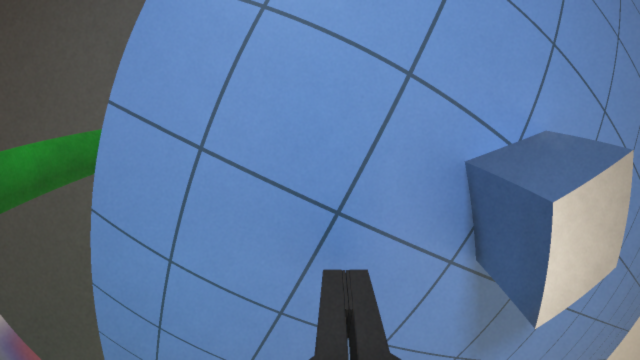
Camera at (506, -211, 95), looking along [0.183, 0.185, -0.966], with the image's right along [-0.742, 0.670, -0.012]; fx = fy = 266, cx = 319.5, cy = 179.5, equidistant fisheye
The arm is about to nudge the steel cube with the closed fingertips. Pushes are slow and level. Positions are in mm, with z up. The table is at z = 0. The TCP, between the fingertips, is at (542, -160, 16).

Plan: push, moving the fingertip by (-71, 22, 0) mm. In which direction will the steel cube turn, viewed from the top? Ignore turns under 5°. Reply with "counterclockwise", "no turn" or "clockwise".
clockwise

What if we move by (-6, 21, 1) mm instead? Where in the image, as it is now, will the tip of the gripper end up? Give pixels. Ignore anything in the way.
(388, 308)
